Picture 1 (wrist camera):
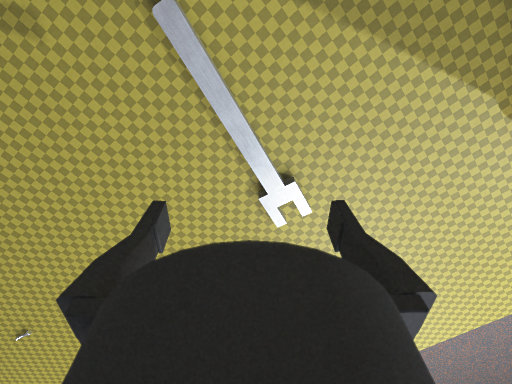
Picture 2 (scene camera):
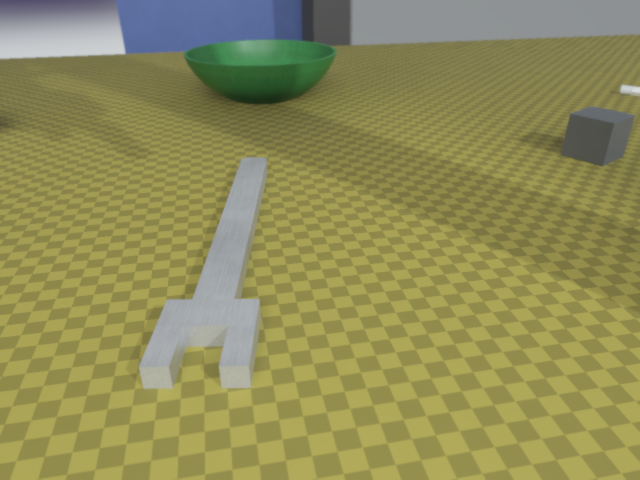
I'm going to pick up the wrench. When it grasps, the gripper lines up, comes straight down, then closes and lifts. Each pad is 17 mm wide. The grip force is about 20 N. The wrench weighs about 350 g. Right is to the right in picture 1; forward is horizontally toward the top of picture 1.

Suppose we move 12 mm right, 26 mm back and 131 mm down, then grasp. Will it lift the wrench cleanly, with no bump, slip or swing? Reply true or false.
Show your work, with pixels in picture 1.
Open fingertips: [221, 152] and [304, 152]
Their height above the table: 3 mm
Way in: clear.
The fingers overlap it by 7 mm from their tips.
Width at the pads: 29 mm
Once gripped, the pads press on it head-on.
Weight: about 350 g
Center of mass: [246, 140], 14 mm horizontally from the middle of where it's gripped
The pads can hold that.
Answer: true

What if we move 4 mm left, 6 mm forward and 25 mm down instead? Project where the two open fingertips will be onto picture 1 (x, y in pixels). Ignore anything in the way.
[170, 177] and [312, 177]

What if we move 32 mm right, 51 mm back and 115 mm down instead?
[244, 184] and [326, 184]
